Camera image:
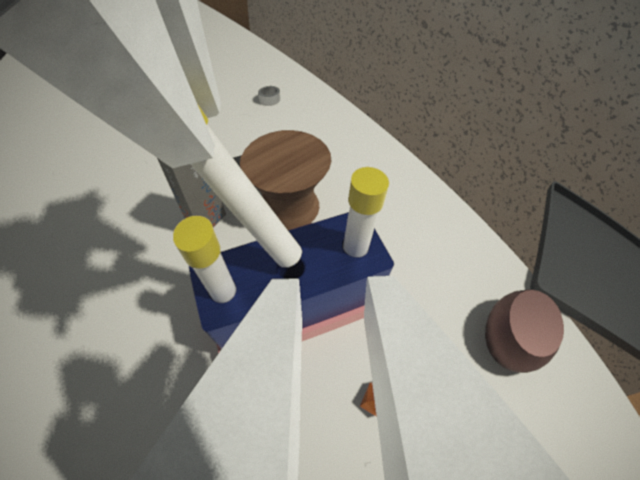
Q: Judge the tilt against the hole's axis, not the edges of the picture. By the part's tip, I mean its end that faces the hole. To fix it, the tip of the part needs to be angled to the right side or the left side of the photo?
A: It needs to be angled to the left side.

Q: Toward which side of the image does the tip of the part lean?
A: Right

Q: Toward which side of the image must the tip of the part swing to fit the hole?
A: Left

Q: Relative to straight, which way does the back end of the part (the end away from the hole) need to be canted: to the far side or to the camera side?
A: Camera side
